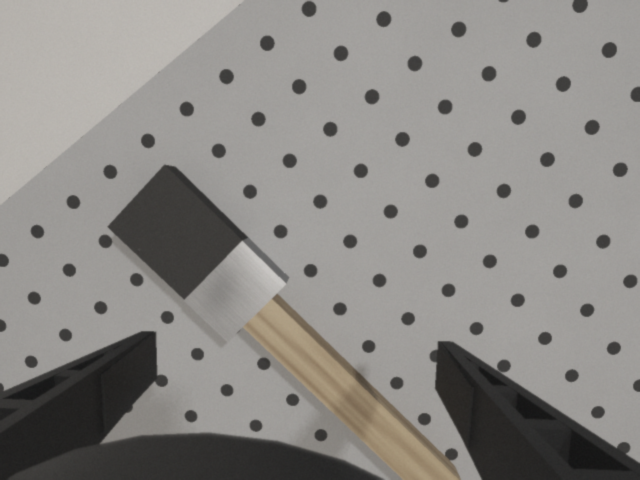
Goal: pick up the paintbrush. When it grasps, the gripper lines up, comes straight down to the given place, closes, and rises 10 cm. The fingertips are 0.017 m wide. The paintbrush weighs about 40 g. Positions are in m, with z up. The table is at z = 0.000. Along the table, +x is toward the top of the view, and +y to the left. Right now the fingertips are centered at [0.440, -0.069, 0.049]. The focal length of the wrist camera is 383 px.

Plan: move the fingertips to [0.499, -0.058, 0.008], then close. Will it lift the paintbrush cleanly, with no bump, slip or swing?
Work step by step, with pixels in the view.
Open fingertips: [167, 183] and [387, 188]
Their height above the table: 0.008 m
Way in: a finger hits the paintbrush at [161, 168].
Answer: No.
